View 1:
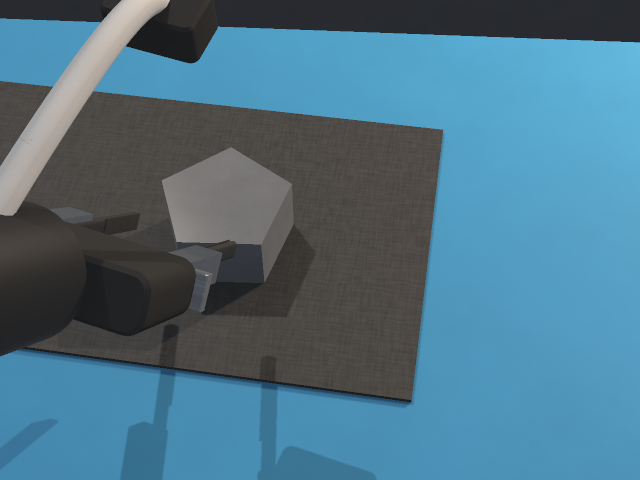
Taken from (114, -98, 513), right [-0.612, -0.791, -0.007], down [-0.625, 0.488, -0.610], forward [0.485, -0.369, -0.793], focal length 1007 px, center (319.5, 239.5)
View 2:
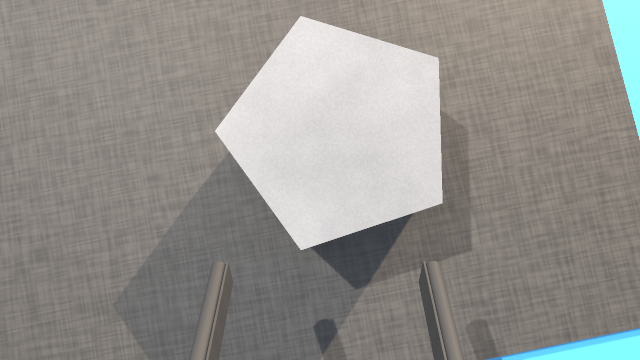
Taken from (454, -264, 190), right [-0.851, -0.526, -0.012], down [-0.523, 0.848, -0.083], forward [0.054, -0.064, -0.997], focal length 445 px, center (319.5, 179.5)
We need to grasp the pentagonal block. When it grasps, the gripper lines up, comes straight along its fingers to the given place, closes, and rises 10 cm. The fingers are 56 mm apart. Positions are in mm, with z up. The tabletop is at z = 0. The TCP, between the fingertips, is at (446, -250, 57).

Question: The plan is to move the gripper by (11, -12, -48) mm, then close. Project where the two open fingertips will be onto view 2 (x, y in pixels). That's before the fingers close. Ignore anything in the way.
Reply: (248, 216) and (385, 216)

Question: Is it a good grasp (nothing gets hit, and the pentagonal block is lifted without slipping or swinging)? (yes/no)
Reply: no
